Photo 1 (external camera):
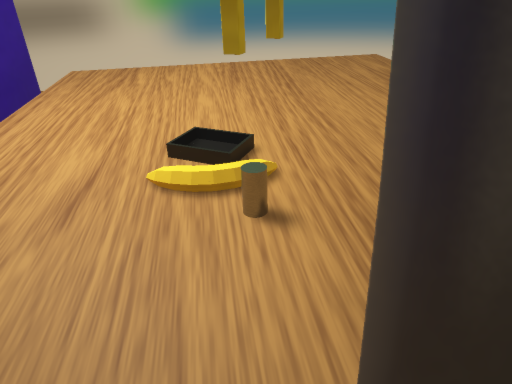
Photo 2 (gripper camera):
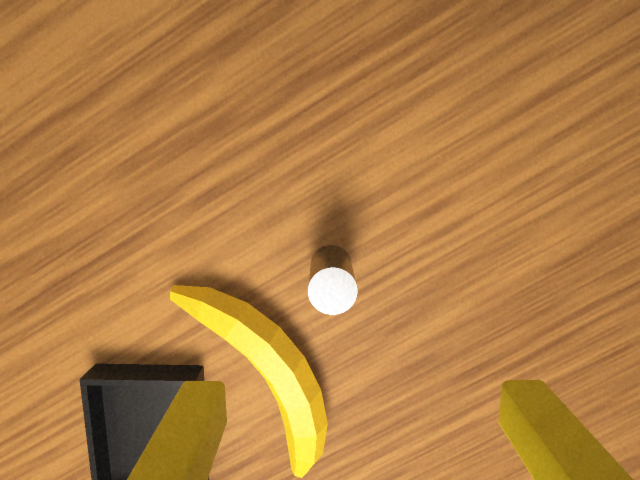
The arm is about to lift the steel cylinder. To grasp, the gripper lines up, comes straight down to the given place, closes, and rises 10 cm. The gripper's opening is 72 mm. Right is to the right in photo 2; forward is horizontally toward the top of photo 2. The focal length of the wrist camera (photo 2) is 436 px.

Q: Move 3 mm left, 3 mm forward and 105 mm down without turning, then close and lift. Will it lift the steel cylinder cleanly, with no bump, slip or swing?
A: No.
